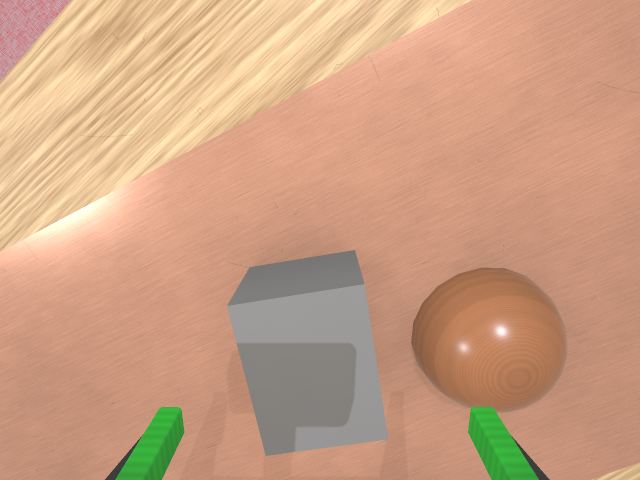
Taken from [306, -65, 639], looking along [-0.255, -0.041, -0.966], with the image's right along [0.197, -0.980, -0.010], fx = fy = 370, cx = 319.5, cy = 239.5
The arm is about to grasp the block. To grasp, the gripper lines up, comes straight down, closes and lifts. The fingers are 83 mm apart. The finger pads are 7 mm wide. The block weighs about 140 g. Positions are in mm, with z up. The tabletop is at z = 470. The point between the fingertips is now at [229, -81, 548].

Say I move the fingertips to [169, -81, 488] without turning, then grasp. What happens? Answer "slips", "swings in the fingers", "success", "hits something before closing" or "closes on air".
closes on air

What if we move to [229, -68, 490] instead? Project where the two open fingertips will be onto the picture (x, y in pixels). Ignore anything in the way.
[202, 318] and [389, 317]

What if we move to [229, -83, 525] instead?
[214, 372] and [449, 372]

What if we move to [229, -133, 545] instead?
[358, 441] and [630, 441]
